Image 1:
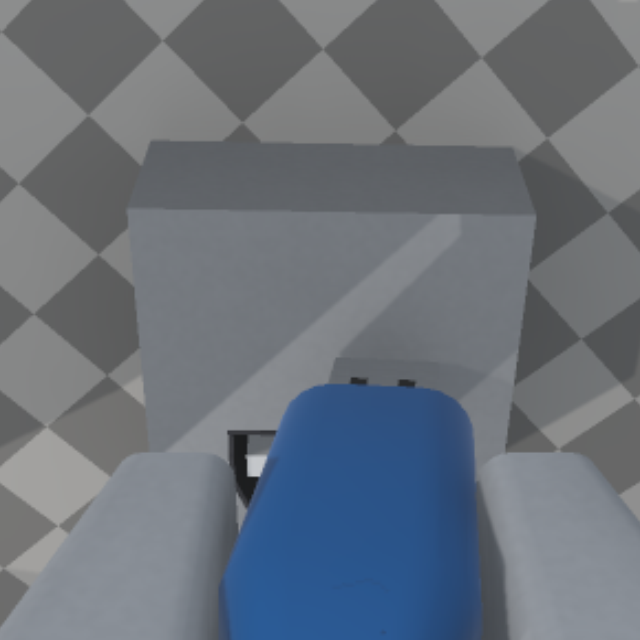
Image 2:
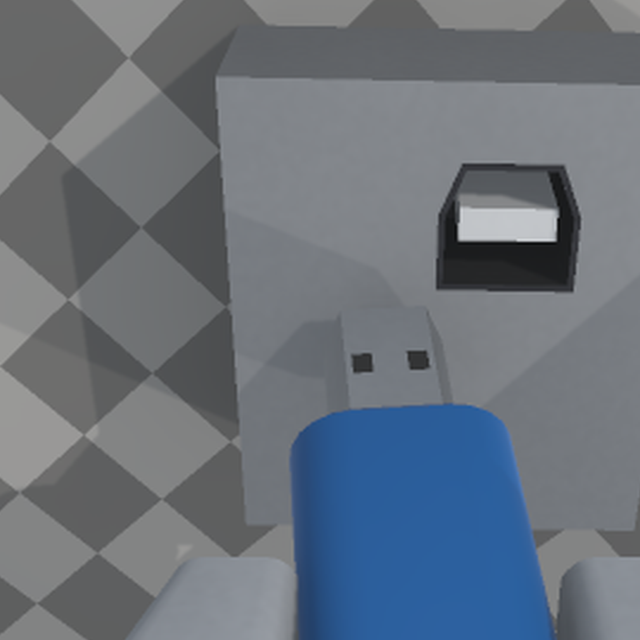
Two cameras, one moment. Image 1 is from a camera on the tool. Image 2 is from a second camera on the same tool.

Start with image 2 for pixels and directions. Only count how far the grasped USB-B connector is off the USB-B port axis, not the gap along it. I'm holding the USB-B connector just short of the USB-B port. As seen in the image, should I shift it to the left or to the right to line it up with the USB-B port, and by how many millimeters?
To the right, 8.9 mm
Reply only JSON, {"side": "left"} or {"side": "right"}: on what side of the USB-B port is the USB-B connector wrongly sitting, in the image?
{"side": "left"}
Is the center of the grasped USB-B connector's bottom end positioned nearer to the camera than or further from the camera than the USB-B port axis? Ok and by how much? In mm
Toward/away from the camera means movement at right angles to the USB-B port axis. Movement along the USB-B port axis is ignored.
7.2 mm further
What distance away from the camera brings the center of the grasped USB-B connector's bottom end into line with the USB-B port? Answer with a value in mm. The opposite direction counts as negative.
-7.2
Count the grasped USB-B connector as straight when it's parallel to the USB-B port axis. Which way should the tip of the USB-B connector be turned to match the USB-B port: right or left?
Right
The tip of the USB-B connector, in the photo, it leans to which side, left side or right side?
left
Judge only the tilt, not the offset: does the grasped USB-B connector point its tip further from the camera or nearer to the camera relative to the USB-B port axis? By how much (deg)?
13° nearer
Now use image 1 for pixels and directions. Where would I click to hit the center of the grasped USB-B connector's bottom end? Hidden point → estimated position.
(385, 402)
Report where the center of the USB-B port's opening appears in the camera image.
(284, 472)
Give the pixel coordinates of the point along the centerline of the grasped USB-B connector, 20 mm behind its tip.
(368, 514)
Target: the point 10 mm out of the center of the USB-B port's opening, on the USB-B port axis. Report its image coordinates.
(279, 550)
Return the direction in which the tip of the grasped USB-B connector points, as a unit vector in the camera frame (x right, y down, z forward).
[0.10, -0.39, 0.92]
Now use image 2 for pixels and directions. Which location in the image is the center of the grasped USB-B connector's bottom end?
(382, 349)
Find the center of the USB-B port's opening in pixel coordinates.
(508, 229)
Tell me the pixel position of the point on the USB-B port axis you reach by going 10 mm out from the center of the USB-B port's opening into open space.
(521, 293)
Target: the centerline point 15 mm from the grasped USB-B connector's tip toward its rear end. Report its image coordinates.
(404, 509)
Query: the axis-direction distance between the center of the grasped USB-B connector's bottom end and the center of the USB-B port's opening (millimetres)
1.3
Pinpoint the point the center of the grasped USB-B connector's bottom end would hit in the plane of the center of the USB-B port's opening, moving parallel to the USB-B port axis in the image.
(382, 340)
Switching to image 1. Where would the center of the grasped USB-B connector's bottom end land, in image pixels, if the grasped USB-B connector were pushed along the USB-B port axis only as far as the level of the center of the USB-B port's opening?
(384, 393)
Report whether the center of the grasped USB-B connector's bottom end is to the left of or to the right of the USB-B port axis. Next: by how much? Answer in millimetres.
8.3 mm right
